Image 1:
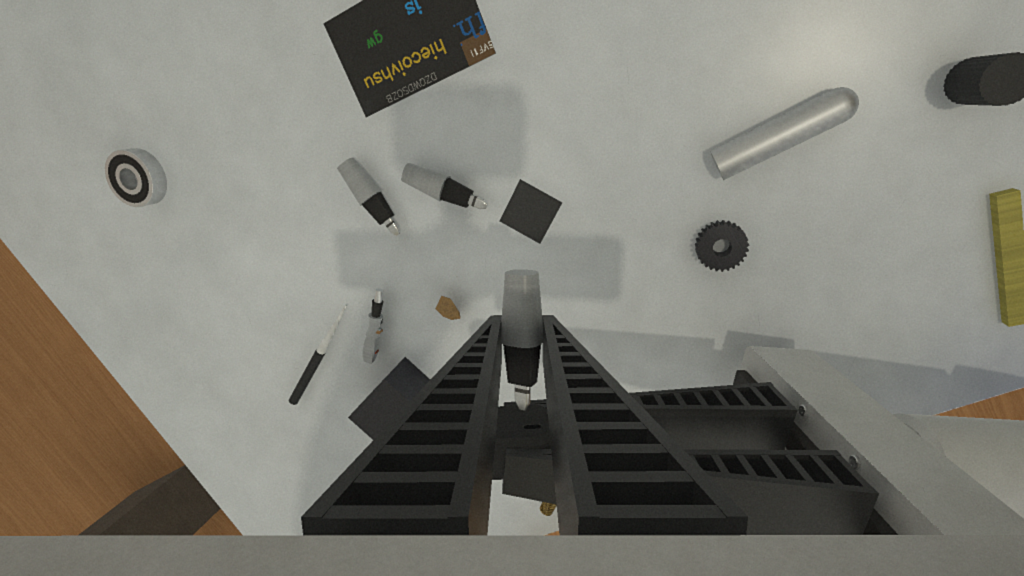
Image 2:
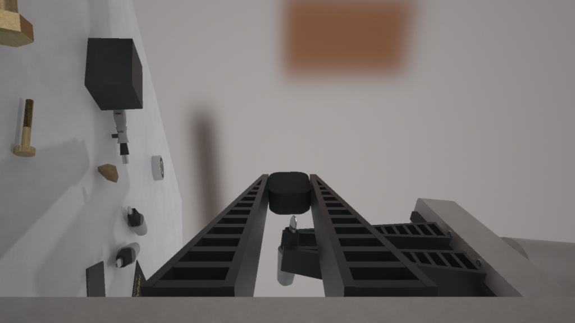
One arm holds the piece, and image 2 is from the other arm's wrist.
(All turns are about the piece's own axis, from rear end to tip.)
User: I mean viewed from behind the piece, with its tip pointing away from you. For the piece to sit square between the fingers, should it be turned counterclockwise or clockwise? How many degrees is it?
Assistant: Counterclockwise, 27 deg
